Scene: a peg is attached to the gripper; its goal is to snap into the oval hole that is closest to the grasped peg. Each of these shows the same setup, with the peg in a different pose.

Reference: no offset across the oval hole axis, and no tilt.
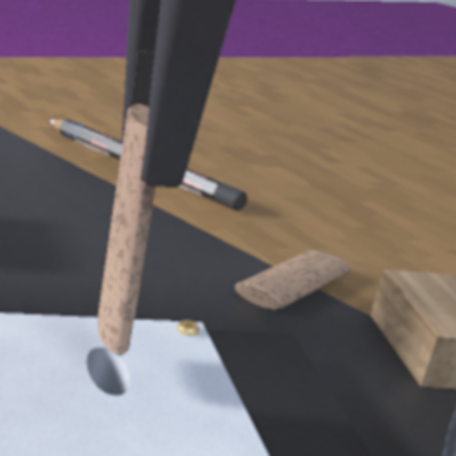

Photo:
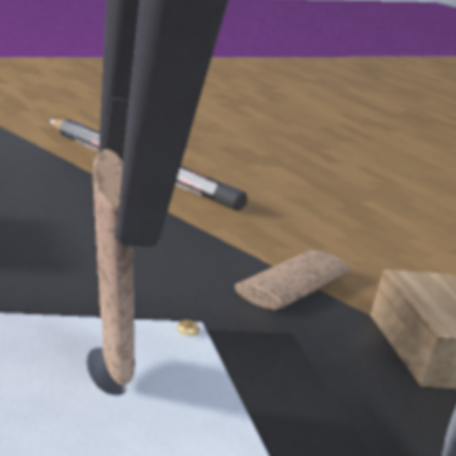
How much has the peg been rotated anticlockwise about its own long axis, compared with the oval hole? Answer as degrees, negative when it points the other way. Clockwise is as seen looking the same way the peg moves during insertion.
0

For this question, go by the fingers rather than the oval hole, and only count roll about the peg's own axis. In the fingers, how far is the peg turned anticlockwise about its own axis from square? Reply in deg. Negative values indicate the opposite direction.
-2

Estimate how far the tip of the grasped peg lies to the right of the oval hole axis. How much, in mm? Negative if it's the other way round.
2.2

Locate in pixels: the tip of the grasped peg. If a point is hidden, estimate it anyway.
(119, 355)

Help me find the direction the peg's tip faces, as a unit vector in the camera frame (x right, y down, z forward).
[0.11, 0.70, 0.70]

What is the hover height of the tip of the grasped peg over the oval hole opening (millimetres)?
5.0 mm

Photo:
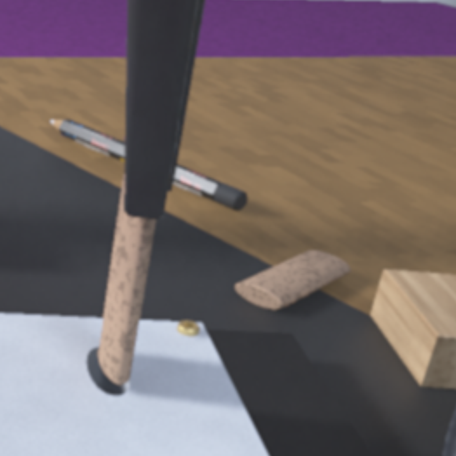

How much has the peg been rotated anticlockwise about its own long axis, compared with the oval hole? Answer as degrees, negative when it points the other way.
0

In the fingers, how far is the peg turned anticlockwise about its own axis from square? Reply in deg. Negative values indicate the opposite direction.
17

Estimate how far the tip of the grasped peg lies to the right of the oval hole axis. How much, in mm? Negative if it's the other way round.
1.3

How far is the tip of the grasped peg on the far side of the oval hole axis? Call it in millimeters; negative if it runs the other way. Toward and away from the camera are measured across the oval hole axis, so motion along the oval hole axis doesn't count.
0.3

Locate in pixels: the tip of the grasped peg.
(114, 364)

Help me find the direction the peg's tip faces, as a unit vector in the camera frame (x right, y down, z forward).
[-0.08, 0.89, 0.46]

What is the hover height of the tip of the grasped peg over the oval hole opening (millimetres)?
1.9 mm

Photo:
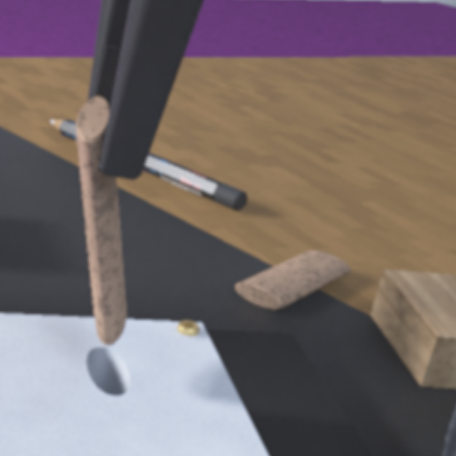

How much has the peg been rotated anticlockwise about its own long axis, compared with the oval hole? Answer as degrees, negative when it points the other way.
-12

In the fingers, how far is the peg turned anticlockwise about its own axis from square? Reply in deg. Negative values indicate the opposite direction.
-14

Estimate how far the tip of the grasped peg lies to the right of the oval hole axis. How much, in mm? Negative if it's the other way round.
-1.0

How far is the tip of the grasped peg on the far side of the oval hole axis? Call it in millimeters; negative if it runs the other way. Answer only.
2.3

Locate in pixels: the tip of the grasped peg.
(111, 320)

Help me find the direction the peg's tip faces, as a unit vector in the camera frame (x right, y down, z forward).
[0.13, 0.79, 0.60]

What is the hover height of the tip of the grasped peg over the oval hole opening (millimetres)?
13.5 mm

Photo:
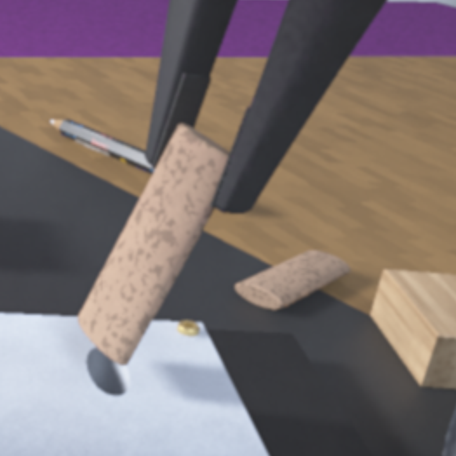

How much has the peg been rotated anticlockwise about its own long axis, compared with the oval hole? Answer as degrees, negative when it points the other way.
27

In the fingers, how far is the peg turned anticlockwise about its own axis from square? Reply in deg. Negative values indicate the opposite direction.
0

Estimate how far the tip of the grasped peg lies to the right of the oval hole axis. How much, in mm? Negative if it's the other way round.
-2.8

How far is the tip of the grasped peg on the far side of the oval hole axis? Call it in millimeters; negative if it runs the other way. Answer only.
-1.1

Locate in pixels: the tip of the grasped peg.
(101, 342)

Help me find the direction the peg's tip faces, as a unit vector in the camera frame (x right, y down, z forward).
[-0.41, 0.83, 0.38]

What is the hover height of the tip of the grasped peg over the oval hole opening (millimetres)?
8.4 mm

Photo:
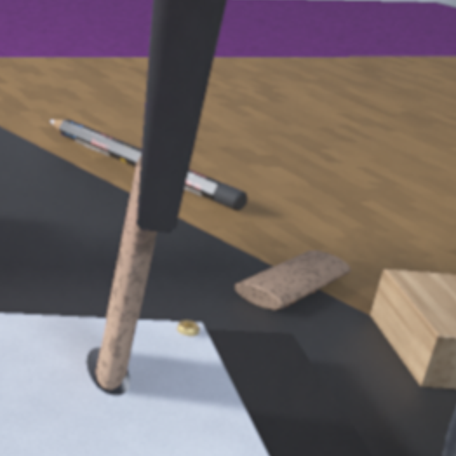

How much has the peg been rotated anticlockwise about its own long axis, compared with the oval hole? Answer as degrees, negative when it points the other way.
-15

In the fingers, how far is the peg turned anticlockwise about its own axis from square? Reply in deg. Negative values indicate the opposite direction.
-4

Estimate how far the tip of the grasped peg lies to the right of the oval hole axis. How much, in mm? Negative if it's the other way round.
1.0

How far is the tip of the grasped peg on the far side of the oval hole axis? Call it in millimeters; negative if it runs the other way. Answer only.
0.3

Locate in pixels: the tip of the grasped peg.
(112, 369)

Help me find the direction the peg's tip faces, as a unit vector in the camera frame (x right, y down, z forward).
[-0.12, 0.87, 0.48]

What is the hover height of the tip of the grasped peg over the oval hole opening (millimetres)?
0.4 mm

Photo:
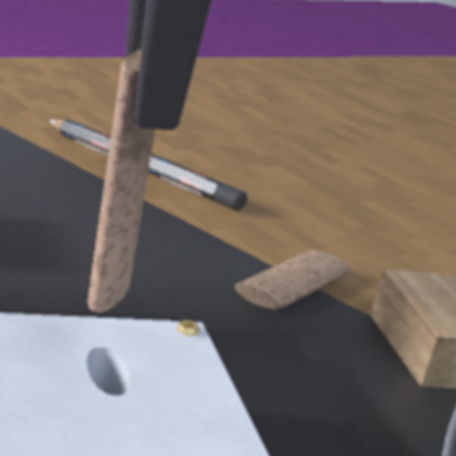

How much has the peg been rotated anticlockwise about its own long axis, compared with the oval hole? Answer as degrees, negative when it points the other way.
-27

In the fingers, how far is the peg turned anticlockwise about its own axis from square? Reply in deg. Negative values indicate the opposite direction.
-23

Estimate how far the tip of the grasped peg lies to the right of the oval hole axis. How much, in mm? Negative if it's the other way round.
-2.5

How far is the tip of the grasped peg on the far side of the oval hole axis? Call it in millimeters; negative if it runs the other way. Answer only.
-8.2

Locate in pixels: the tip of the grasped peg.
(109, 292)

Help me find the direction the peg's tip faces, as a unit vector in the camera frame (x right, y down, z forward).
[-0.08, 0.85, 0.52]

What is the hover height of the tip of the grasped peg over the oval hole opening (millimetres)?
26.2 mm

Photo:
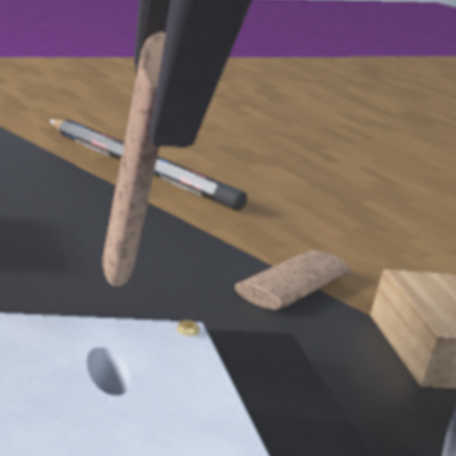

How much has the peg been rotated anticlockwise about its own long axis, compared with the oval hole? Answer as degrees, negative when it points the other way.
-12

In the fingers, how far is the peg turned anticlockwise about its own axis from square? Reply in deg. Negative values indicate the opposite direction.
-12

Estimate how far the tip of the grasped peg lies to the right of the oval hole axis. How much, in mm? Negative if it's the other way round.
-1.4

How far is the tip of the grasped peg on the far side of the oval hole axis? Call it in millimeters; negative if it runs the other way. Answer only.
3.9

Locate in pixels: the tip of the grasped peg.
(119, 257)

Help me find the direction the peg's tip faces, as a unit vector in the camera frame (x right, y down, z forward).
[-0.06, 0.67, 0.74]

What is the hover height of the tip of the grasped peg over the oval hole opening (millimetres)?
30.6 mm
